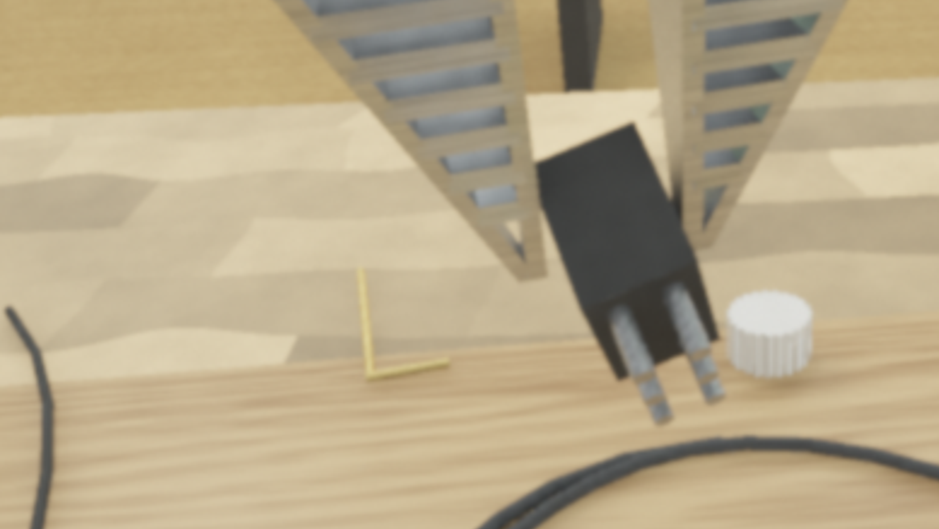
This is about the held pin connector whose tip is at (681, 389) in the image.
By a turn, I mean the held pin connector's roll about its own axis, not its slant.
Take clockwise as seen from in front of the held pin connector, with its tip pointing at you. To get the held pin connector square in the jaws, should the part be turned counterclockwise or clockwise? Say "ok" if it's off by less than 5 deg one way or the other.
Clockwise
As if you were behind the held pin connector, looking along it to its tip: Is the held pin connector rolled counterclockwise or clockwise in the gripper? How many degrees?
Clockwise, 13.0 deg
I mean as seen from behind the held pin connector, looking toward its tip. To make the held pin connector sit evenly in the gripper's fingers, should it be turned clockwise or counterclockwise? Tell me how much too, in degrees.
Counterclockwise, 13.0 deg
